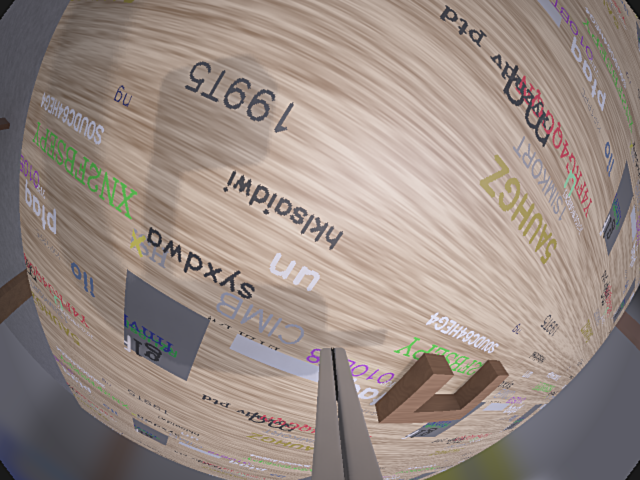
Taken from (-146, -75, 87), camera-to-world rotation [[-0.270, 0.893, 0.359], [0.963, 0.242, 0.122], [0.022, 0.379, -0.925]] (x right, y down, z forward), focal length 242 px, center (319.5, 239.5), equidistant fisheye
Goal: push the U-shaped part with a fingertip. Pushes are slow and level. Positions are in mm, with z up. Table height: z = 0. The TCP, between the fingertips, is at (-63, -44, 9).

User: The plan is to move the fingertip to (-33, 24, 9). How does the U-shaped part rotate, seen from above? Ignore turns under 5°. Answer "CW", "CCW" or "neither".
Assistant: neither

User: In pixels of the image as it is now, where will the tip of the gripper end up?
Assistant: (419, 389)

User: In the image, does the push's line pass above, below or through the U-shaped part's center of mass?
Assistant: Through it
